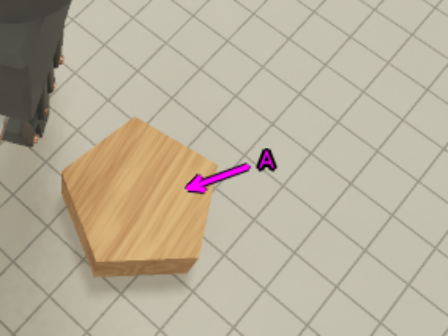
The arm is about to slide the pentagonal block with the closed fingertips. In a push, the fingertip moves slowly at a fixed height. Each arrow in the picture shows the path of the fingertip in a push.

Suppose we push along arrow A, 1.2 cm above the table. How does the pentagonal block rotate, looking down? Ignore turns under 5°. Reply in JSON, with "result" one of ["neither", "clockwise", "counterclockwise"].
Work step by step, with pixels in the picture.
The push goes from (246, 167) to (189, 187).
In the picture, it goes mostly left.
The center of mass is at (138, 203).
The push's line passes through the center of mass.
Pushing left, through the center of mass, slides it with almost no turn.
Answer: {"result": "neither"}
